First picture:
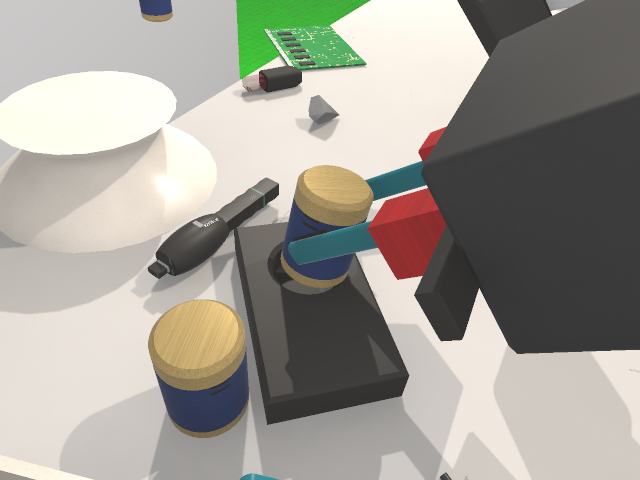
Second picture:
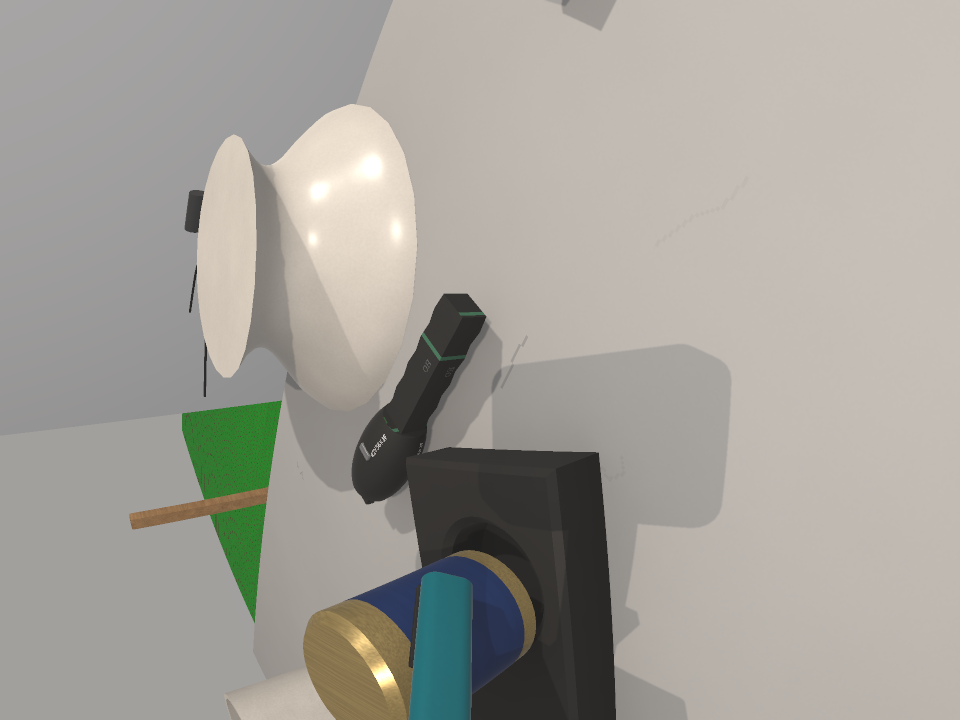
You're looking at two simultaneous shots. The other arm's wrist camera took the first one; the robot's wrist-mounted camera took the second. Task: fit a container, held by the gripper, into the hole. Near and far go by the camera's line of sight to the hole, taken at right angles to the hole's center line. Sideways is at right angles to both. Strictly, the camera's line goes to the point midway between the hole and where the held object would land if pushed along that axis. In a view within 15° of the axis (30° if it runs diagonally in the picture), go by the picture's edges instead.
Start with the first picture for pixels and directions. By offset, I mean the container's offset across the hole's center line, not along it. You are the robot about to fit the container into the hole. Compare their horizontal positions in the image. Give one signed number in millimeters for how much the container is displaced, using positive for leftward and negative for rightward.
-2.6 mm
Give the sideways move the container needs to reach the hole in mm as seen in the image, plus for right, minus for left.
-2.6 mm
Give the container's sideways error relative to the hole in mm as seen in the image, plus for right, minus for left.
+2.6 mm
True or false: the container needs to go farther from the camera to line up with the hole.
True
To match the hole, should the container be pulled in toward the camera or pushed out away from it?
Pushed out
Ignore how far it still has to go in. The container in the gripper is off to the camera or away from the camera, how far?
To the camera, 3.2 mm.
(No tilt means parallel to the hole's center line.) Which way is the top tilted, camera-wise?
Away from the camera.
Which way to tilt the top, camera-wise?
Toward the camera.
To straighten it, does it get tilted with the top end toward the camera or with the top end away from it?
Top toward
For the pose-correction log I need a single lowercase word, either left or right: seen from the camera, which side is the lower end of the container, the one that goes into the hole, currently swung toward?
left
